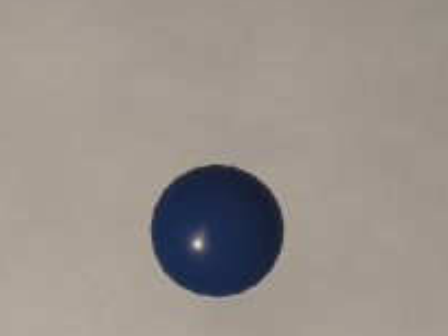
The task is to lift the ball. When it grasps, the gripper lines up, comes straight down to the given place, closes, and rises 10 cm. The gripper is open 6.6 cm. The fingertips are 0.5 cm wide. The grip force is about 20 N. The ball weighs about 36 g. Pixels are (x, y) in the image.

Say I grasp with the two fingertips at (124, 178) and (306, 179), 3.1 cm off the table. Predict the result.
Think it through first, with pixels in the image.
Way in: clear.
The fingers overlap it by 1.2 cm from their tips.
They meet a corner or a slope.
That's too steep for friction to hold.
Answer: It slips out as the fingers close.
